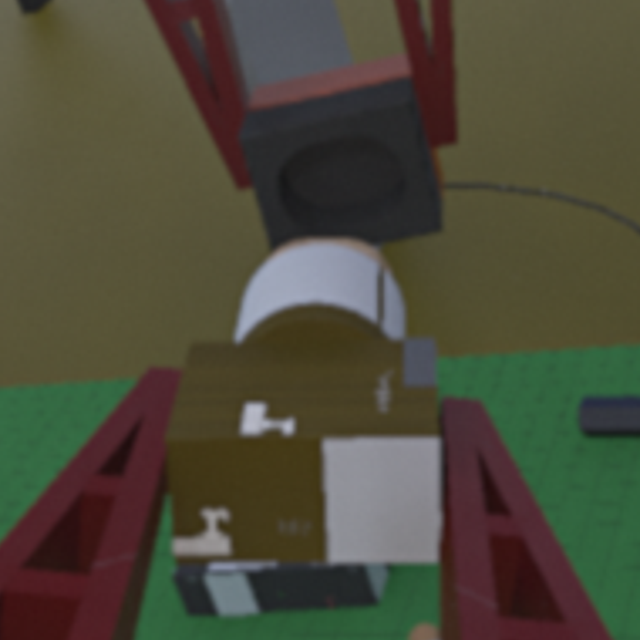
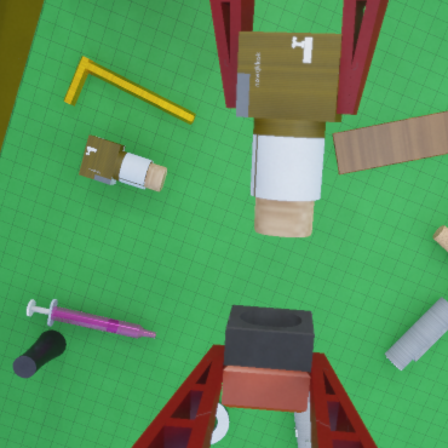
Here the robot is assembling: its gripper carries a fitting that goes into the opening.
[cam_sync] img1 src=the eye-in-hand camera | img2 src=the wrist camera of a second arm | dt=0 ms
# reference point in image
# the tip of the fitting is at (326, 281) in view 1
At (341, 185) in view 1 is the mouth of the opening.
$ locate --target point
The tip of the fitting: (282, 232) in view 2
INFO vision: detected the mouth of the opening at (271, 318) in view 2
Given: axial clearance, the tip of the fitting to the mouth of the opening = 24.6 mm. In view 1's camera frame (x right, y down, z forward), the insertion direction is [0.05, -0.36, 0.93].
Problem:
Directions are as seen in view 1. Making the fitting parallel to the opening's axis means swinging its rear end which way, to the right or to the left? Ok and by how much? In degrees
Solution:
left, 1°
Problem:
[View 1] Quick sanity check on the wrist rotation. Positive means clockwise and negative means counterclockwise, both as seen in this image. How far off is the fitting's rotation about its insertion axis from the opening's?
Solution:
12°
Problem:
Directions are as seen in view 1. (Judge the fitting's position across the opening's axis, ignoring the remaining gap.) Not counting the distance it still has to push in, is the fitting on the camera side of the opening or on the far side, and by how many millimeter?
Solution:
On the far side, 3.7 mm.
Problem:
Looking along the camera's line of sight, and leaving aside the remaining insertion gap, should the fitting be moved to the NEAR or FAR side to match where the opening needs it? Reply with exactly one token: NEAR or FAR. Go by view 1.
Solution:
NEAR
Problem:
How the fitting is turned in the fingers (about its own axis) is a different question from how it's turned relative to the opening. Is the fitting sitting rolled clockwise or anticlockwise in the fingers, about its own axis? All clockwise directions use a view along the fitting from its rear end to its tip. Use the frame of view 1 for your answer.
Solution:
anticlockwise
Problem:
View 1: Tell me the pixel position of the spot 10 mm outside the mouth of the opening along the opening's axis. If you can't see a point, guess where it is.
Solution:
(337, 211)
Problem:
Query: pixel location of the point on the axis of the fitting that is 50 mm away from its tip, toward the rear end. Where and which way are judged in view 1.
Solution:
(305, 492)
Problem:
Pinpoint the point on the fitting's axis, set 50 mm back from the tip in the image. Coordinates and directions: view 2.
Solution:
(294, 42)
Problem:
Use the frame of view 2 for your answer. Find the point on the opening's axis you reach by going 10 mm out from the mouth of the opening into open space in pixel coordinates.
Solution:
(273, 285)
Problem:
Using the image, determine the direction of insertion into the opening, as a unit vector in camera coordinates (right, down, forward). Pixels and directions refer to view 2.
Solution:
[-0.07, 0.96, 0.29]
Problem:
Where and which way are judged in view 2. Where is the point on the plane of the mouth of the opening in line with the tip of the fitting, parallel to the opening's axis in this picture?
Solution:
(276, 314)
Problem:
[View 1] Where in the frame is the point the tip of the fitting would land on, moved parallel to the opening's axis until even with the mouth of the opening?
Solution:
(337, 210)
